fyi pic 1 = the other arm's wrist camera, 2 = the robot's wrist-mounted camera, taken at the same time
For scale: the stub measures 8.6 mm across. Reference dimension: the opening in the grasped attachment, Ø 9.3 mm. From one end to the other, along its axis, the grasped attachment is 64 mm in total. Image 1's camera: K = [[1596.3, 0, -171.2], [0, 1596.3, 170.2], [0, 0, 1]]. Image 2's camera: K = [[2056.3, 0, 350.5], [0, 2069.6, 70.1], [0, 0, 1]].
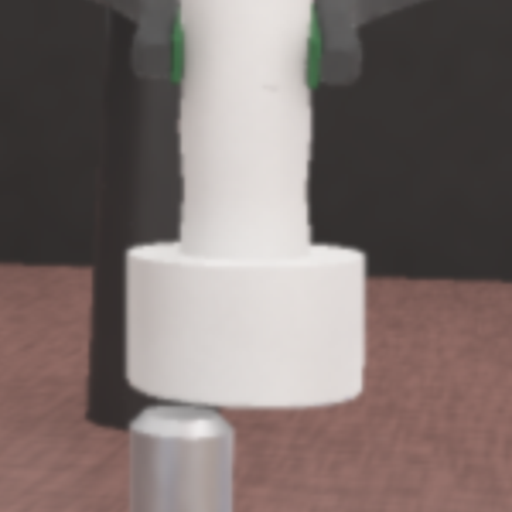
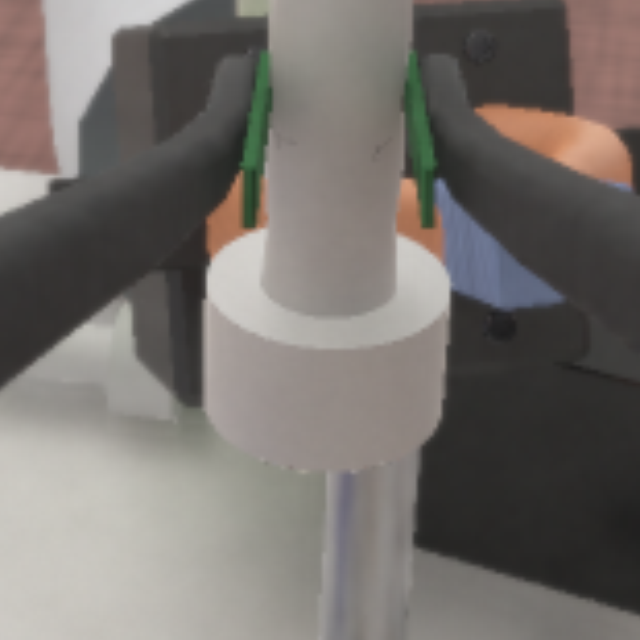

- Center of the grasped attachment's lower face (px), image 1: [243, 385]
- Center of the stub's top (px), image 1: [181, 413]
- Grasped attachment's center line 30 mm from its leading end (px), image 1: [245, 54]
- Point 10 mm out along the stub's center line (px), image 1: [181, 296]
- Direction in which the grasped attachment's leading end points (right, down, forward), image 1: [0.01, 1.00, 0.06]
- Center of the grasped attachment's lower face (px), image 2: [323, 402]
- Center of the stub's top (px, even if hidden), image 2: [380, 342]
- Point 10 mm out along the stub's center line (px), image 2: [386, 247]
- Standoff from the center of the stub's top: 0.6 mm
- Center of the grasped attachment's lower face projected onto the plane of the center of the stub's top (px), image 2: [322, 408]
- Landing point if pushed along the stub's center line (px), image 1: [243, 392]
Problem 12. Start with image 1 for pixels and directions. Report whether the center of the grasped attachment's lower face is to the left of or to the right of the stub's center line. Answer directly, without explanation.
Right
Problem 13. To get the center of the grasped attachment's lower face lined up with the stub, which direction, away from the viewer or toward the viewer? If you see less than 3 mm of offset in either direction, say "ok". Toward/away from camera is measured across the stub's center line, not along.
Toward
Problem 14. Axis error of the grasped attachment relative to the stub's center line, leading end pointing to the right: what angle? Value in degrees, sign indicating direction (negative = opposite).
0
